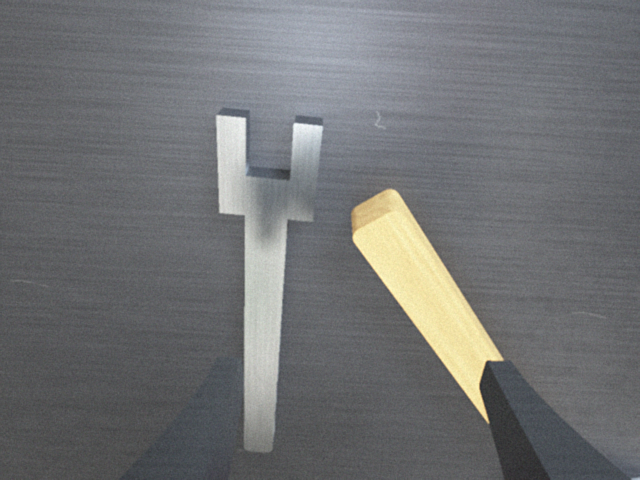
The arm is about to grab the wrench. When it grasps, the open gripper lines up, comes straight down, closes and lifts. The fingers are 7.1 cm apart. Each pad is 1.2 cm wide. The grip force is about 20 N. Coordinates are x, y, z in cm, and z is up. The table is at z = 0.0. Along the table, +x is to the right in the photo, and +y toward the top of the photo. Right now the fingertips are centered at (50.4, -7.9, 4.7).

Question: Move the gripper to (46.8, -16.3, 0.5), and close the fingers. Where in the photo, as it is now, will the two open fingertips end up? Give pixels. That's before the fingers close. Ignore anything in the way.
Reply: (202, 416) and (347, 419)

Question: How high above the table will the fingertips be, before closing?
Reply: 0.5 cm

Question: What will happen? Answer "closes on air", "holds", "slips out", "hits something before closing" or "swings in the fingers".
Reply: holds

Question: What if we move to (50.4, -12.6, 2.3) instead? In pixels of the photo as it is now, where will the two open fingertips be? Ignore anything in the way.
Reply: (264, 401) and (440, 403)

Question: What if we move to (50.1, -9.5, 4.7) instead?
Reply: (240, 403) and (464, 406)
